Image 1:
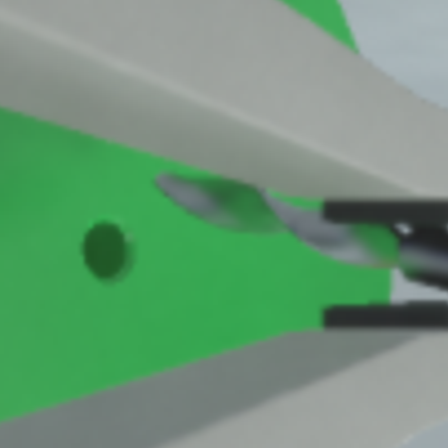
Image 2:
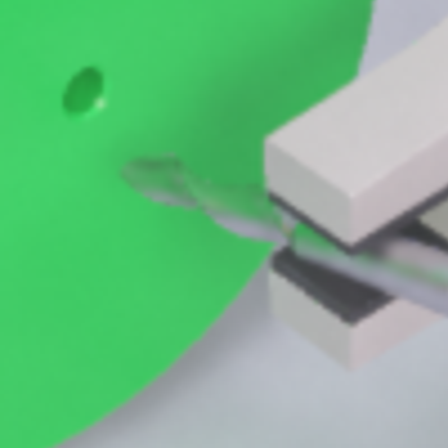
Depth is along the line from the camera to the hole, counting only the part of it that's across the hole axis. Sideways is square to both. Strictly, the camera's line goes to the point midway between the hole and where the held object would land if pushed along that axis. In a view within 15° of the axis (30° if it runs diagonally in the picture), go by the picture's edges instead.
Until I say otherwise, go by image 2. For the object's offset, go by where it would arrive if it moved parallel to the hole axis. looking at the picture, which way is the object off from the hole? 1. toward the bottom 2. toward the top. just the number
1
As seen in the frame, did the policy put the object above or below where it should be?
Below
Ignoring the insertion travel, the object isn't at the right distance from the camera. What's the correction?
Bring it closer to the camera.
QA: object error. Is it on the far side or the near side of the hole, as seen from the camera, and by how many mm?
Far side, 6.6 mm
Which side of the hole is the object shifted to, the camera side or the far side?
The far side, 6.6 mm.
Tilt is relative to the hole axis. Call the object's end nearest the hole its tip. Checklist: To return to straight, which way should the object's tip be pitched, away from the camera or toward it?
The tip should be pitched 10.3° toward the camera.
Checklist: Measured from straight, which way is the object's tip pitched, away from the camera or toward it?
The tip is pitched 10.3° away from the camera.
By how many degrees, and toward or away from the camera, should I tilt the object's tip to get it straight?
10.3 degrees, toward the camera.
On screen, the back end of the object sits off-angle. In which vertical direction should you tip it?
Down
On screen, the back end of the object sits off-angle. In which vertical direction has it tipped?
Up
